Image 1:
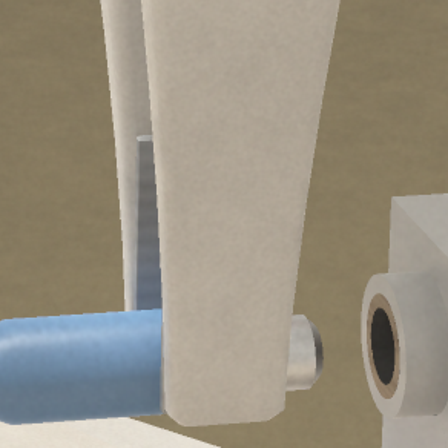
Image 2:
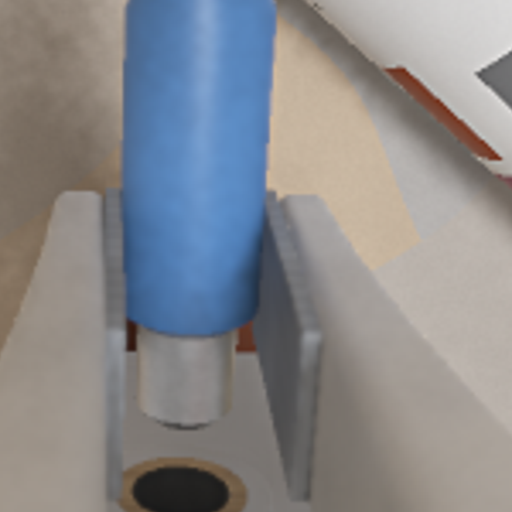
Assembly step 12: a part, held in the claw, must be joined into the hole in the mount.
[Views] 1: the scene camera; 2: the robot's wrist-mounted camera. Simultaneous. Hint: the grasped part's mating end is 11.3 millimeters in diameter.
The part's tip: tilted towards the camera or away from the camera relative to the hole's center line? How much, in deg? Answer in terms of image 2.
0 degrees
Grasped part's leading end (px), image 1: (315, 351)
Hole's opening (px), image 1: (383, 346)
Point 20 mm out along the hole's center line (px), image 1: (256, 354)
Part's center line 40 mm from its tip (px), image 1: (59, 368)
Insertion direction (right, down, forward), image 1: [0.99, -0.04, 0.16]
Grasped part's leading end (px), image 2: (183, 413)
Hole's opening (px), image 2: (180, 492)
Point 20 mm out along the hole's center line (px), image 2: (187, 341)
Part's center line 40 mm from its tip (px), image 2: (197, 80)
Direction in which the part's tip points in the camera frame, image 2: [-0.02, 0.93, 0.38]
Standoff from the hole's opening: 1.1 cm
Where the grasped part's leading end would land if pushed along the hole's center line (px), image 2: (180, 491)
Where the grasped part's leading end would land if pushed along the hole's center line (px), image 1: (383, 346)

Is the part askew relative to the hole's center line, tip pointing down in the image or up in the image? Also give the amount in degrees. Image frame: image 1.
0 degrees
